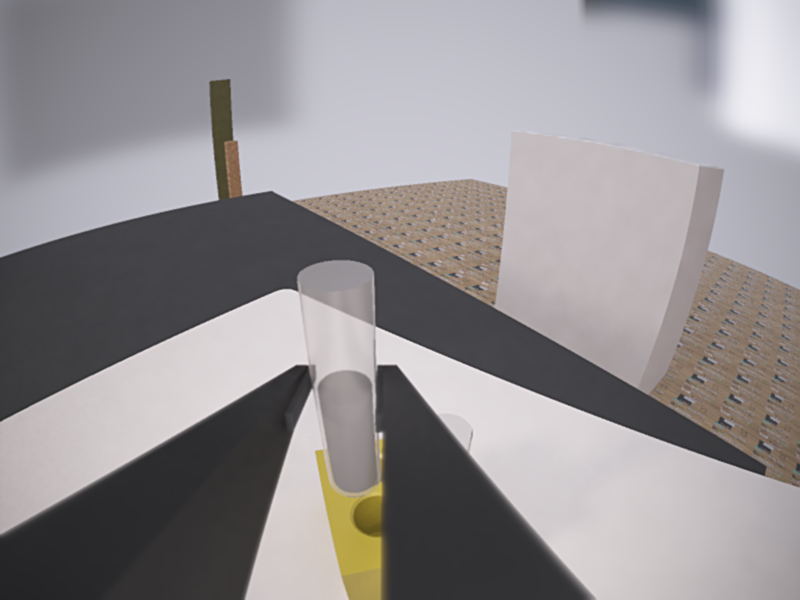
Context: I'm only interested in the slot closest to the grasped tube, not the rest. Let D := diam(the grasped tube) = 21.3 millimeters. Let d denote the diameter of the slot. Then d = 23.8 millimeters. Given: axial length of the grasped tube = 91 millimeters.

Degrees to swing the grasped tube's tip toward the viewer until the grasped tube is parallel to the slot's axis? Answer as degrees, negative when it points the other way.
0.1
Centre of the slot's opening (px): [378, 513]
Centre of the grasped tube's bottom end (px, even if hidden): [355, 477]
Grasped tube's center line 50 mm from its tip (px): [345, 388]
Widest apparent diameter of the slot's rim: 50 px
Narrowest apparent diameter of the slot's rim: 41 px
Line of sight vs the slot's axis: 31.0°
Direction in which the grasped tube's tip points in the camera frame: [0.00, 0.90, 0.44]
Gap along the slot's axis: 30.9 mm
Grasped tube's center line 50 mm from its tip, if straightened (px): [345, 388]
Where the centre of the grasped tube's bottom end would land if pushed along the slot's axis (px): [360, 515]
